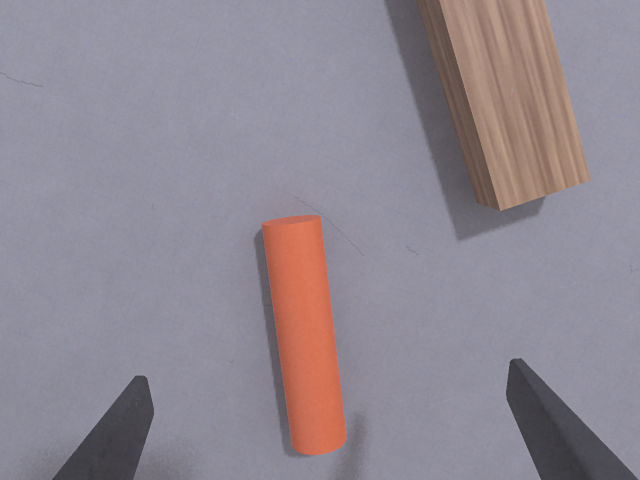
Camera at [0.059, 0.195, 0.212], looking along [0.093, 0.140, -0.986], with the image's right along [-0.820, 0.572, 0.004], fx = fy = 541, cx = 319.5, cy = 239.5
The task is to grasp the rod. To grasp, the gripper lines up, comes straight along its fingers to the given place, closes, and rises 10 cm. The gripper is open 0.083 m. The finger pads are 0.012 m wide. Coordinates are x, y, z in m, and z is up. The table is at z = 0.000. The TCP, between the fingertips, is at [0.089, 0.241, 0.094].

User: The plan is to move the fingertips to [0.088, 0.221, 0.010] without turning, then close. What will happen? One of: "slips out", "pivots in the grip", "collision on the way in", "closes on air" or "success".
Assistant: success
